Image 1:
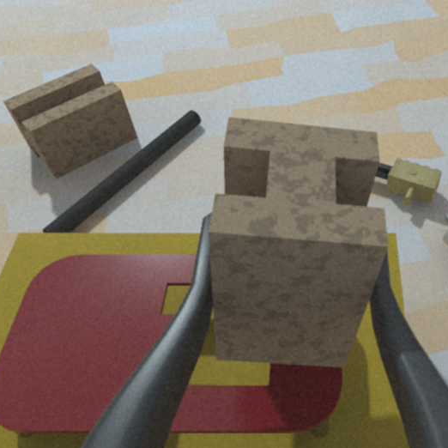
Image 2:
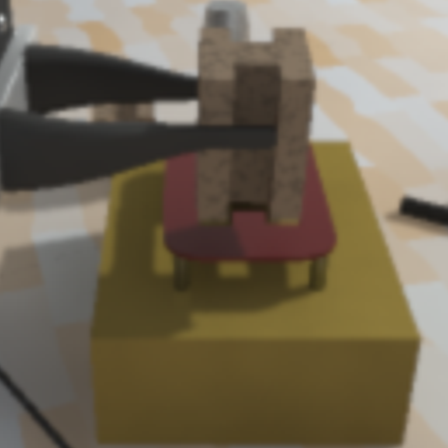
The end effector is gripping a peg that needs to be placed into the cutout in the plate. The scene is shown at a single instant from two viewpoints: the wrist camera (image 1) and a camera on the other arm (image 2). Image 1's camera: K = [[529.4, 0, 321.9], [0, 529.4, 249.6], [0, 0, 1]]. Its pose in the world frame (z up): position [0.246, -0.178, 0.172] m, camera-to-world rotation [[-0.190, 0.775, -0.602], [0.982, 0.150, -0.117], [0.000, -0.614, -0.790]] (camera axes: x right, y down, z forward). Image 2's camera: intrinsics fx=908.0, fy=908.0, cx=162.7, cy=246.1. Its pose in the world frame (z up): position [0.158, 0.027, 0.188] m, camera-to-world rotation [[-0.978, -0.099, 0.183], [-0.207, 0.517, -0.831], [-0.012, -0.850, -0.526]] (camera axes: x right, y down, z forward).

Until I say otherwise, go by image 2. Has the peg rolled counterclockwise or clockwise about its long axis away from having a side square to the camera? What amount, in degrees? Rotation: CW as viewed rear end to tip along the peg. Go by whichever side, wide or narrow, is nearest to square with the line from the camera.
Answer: counterclockwise, 5.3°
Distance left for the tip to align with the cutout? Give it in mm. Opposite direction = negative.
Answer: 0
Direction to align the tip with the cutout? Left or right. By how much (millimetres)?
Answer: 0 mm
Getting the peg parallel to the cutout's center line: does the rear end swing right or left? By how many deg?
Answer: left, 1.2°
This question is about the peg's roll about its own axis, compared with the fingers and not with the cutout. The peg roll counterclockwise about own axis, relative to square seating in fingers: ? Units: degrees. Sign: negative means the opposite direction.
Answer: 0.0
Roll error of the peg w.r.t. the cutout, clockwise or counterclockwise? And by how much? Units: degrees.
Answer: 0.0°
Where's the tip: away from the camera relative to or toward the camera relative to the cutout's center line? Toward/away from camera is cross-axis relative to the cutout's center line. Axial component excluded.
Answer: toward
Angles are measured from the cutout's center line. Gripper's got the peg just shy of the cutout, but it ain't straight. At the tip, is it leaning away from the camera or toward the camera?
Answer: Away
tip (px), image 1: [284, 309]
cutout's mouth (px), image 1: [214, 330]
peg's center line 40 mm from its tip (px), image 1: [300, 187]
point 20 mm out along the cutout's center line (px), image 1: [200, 287]
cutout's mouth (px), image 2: [246, 200]
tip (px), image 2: [245, 190]
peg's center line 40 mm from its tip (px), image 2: [254, 62]
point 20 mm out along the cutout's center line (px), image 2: [249, 141]
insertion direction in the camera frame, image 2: [0.01, 0.85, 0.53]
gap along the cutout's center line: 14 mm
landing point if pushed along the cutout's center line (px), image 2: [244, 231]
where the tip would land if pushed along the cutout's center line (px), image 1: [287, 337]
